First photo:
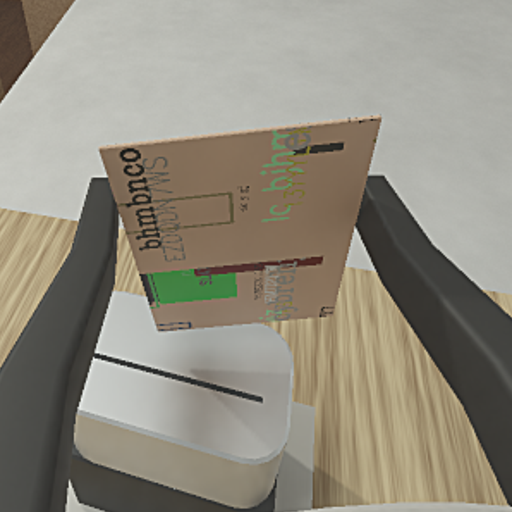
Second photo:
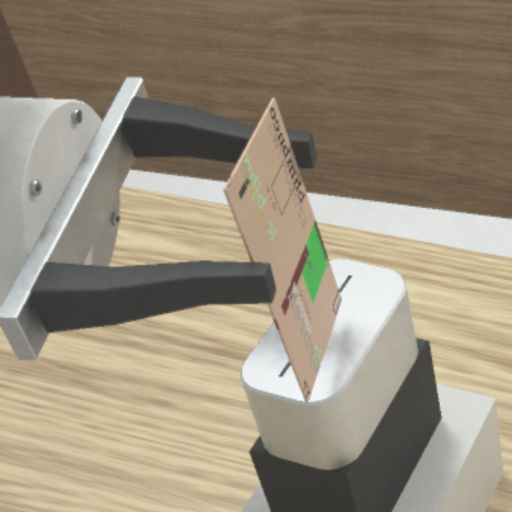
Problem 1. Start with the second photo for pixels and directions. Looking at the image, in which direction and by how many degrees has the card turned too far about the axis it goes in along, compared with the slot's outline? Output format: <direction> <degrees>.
counterclockwise 16.9

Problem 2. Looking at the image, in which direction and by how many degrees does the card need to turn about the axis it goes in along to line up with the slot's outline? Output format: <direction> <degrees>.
clockwise 16.9

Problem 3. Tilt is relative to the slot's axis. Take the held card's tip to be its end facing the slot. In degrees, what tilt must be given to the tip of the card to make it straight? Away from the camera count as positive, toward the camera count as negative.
+7.8°

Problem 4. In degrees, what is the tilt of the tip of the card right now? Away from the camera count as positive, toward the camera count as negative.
-7.8°

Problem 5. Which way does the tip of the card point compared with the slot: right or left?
Right

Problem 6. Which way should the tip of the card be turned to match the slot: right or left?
Left

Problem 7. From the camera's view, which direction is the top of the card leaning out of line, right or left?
Left

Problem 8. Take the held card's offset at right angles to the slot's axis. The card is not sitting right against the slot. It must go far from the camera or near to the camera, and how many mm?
Far from the camera, by 24.7 mm.

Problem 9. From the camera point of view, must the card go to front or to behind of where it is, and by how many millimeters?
To behind, 24.7 mm
